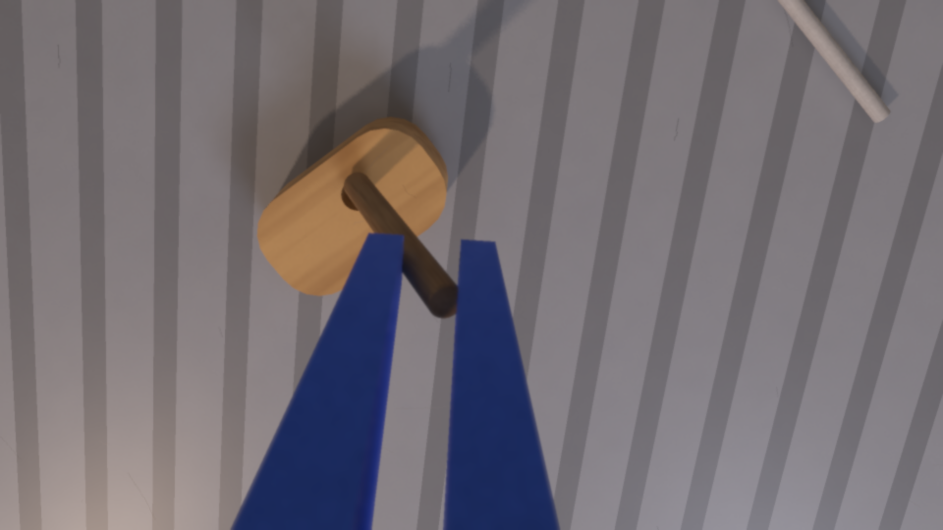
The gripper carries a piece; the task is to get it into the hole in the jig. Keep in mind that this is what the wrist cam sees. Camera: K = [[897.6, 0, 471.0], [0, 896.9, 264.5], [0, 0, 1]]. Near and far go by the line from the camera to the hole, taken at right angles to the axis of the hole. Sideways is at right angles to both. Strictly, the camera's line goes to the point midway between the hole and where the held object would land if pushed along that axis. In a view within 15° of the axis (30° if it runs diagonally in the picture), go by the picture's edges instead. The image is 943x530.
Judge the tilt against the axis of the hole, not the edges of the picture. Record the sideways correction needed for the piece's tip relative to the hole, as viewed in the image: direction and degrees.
Right, 19°

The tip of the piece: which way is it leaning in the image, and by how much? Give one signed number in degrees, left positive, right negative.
19°

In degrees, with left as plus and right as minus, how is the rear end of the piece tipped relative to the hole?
-19°

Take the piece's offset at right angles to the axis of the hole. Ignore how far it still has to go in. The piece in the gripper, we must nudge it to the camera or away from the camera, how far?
Away from the camera, 2.5 mm.
